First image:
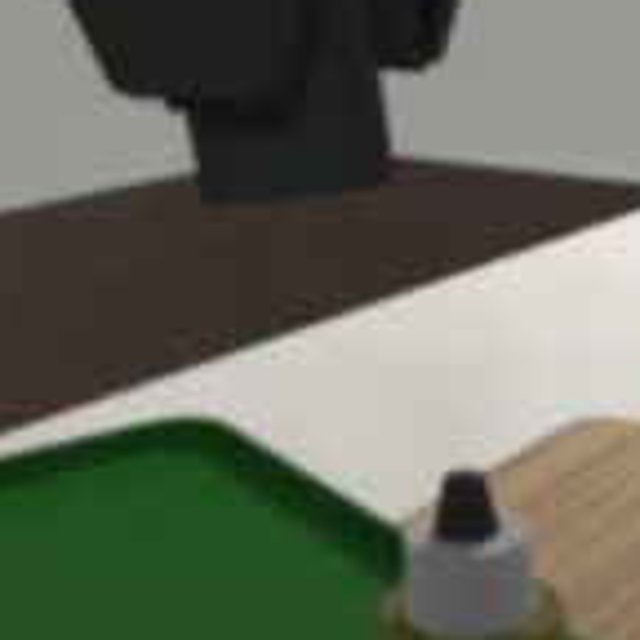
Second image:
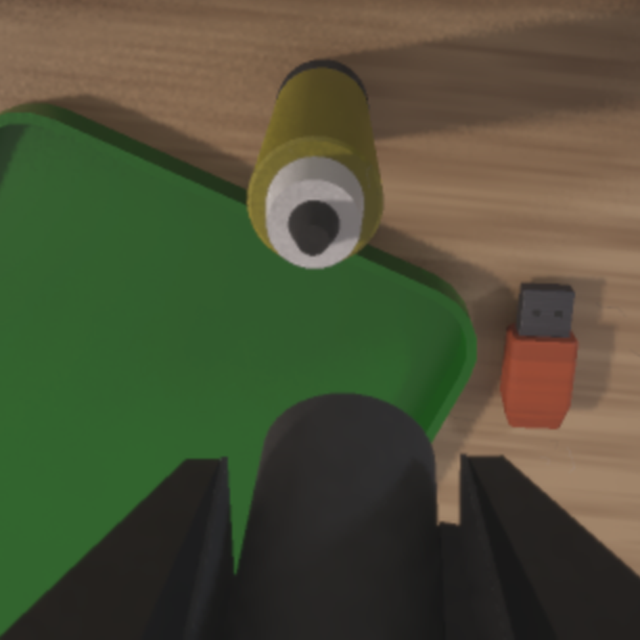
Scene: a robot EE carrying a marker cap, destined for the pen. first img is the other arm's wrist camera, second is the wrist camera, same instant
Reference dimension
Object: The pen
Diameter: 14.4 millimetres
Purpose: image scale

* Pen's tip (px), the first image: (463, 476)
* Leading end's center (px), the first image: (300, 194)
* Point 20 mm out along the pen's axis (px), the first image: (452, 278)
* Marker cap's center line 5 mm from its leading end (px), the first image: (290, 136)
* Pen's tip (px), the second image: (312, 240)
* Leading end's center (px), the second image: (348, 459)
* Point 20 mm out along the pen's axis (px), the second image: (307, 309)
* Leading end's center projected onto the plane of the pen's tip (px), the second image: (345, 332)
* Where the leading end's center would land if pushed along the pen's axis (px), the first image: (331, 470)
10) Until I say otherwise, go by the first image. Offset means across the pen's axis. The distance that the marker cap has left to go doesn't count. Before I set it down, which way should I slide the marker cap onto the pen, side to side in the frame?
Right
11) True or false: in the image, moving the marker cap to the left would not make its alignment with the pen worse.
False
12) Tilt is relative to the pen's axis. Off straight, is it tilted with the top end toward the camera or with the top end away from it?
Top away
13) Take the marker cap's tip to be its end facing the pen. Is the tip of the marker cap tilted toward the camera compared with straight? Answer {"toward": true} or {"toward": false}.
{"toward": true}
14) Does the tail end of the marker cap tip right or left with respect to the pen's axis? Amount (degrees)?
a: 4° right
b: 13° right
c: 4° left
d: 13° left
c
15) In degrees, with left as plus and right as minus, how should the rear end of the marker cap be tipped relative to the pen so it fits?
-4°
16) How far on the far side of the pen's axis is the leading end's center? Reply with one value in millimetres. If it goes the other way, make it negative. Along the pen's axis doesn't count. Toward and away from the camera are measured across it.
4.0
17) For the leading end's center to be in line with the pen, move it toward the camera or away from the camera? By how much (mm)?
Toward, 4.0 mm
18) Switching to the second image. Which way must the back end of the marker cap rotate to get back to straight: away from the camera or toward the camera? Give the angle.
Toward the camera, 8°
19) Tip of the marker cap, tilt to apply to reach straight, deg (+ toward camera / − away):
-8°
